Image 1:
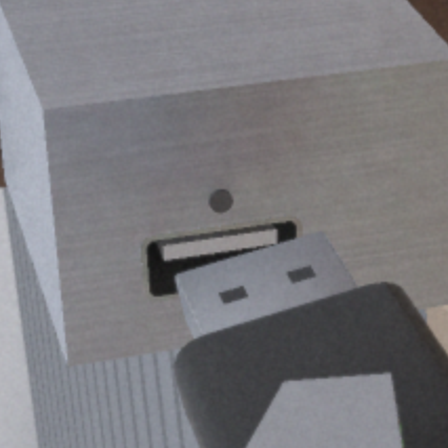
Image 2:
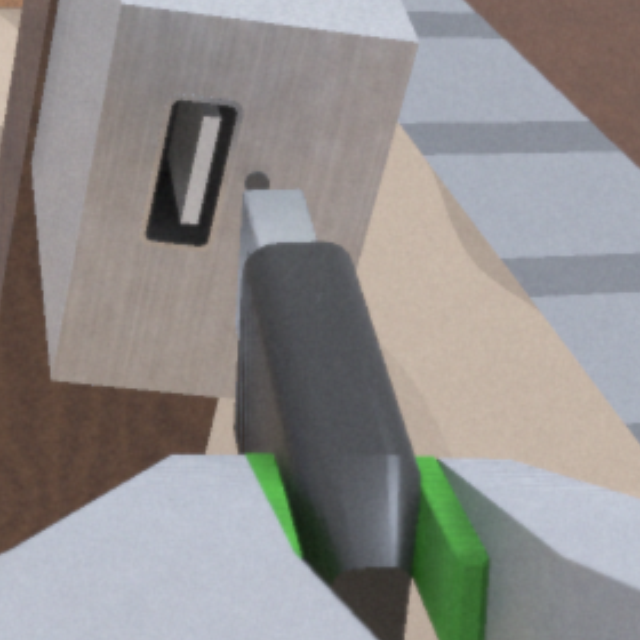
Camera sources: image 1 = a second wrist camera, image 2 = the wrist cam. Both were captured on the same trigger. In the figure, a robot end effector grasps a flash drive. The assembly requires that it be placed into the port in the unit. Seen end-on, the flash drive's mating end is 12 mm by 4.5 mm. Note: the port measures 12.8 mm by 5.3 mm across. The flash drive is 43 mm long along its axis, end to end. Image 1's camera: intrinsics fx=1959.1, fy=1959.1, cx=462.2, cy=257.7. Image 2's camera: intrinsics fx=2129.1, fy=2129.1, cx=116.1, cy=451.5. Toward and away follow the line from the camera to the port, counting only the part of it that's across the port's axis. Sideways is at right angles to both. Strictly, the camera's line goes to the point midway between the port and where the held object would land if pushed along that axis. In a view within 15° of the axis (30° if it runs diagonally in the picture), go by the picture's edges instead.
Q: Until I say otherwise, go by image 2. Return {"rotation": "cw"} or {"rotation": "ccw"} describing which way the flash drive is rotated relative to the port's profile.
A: {"rotation": "ccw"}
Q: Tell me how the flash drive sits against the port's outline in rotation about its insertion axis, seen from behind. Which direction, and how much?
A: Counterclockwise, 9 degrees
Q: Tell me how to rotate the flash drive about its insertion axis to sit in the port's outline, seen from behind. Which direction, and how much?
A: Clockwise, 9 degrees
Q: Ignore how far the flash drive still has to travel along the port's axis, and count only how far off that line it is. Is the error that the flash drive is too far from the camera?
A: Yes
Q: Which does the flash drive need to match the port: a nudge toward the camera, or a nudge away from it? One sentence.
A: It needs a nudge toward the camera.
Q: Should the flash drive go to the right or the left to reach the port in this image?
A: The left
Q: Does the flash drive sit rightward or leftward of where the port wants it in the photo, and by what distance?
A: Rightward, 4.3 mm
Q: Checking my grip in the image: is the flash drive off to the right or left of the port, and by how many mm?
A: Right, 4.3 mm
